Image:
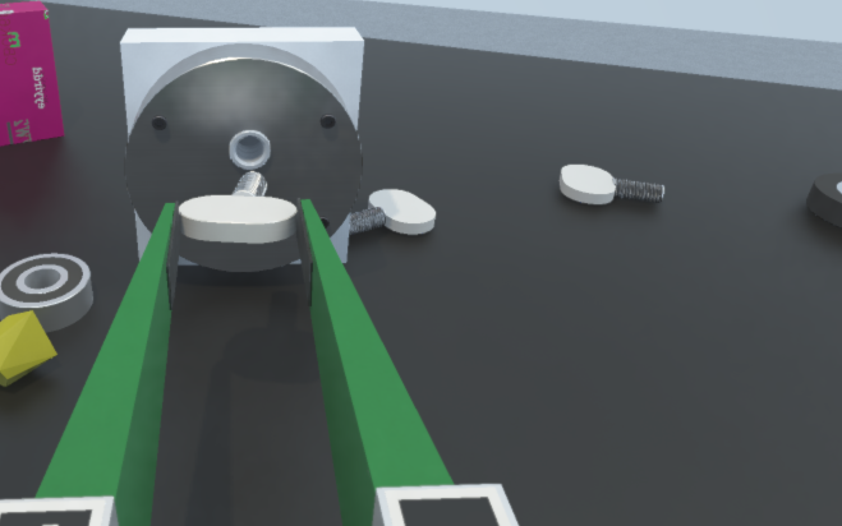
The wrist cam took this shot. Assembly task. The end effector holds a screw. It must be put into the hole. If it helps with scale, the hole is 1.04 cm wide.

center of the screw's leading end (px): [253, 184]
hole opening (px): [249, 151]
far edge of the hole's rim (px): [250, 163]
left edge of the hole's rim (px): [235, 152]
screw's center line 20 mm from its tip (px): [244, 202]
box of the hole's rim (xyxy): [235, 138, 263, 163]
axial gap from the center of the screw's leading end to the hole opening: 16.4 mm
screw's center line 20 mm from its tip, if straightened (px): [255, 212]
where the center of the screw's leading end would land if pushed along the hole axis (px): [251, 164]
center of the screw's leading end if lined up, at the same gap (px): [251, 170]

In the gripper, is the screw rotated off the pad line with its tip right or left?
right

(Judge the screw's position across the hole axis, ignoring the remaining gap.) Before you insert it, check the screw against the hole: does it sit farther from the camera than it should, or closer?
Farther

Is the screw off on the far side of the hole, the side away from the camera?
Yes

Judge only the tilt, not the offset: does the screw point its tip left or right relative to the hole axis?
right

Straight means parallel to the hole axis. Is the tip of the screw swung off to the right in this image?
Yes.

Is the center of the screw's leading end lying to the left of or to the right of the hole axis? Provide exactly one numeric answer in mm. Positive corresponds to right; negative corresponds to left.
0.3

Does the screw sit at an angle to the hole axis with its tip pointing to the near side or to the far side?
far side

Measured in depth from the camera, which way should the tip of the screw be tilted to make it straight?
Toward the camera
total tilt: 14 degrees
